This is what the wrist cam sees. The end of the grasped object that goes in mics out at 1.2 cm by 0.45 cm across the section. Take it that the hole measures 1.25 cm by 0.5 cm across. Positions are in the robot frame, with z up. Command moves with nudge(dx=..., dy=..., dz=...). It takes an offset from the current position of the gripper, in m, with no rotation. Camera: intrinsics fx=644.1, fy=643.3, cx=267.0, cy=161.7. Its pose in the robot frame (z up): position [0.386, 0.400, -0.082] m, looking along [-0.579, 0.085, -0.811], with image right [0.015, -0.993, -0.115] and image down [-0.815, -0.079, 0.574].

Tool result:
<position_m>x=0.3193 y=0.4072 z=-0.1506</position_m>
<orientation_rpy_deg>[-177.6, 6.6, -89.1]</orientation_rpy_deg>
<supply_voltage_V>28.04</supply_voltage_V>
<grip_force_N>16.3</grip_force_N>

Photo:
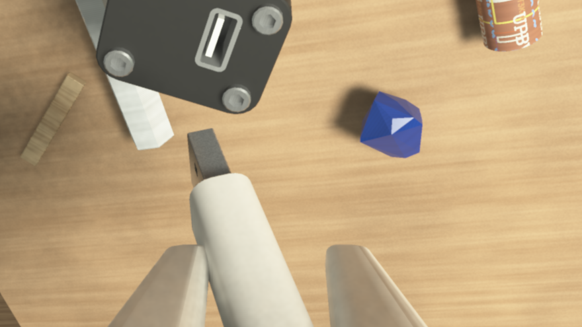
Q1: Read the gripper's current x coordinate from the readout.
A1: 0.3193
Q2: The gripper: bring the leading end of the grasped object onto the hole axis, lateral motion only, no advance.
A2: nudge(dx=0.0019, dy=-0.0006, dz=0.0000)
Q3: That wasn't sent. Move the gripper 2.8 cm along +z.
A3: nudge(dx=0.0000, dy=0.0000, dz=0.0280)
